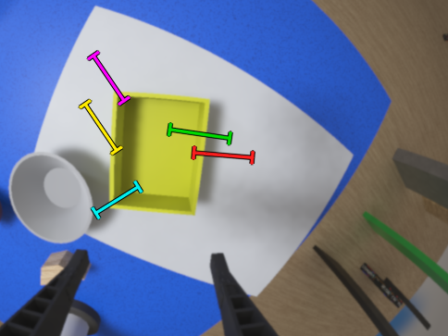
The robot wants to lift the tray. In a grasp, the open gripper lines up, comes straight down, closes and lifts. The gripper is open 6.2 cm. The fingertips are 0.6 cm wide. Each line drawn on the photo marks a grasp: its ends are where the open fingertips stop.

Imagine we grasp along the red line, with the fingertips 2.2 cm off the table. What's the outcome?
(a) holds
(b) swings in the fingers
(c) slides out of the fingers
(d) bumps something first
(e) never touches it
a
